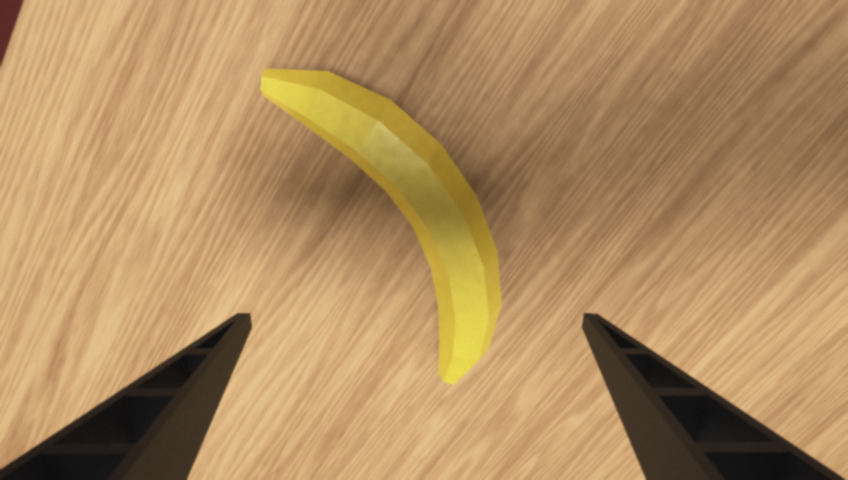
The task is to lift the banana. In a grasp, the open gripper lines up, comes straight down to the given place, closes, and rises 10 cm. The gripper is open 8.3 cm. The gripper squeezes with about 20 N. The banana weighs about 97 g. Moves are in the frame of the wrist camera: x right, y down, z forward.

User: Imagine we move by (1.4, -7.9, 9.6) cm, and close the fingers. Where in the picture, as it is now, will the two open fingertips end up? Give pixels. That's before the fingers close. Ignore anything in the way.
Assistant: (355, 102) and (550, 102)

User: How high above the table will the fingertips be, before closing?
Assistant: 1.4 cm

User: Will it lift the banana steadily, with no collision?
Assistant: No.

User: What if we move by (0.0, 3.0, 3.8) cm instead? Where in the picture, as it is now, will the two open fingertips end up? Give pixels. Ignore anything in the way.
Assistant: (288, 395) and (548, 395)
